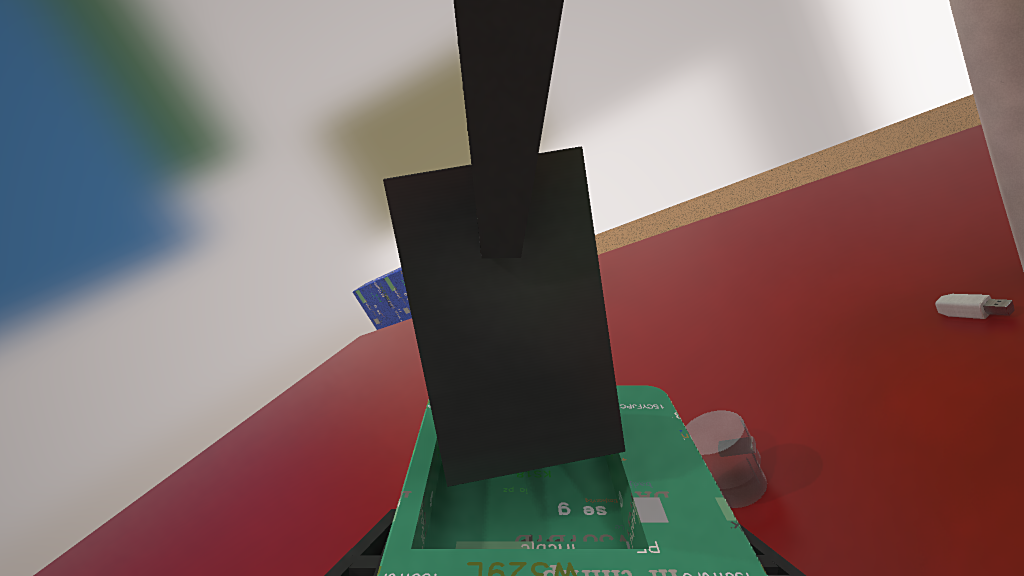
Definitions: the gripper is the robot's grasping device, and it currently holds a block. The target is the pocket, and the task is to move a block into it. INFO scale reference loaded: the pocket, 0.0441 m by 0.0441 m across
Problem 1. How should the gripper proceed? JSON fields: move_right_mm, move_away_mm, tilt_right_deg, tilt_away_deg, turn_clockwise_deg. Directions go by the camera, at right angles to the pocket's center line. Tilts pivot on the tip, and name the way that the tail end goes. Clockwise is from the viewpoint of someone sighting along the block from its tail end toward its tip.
{"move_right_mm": -0.1, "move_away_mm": -6.3, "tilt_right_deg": 11, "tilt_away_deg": -9, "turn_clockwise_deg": 4}

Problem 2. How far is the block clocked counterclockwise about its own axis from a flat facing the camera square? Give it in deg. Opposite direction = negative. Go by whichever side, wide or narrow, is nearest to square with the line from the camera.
+1

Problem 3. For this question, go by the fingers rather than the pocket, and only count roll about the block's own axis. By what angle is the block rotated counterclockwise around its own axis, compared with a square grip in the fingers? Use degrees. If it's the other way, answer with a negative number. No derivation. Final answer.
+1
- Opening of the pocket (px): (527, 469)
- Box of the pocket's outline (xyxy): [410, 414, 649, 549]
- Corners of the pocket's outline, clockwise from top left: (442, 414), (607, 415), (649, 548), (410, 549)
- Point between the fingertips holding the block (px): (495, 229)
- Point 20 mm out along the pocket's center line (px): (529, 391)
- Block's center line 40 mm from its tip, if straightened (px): (533, 265)
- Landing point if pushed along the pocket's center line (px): (528, 451)
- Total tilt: 14 degrees
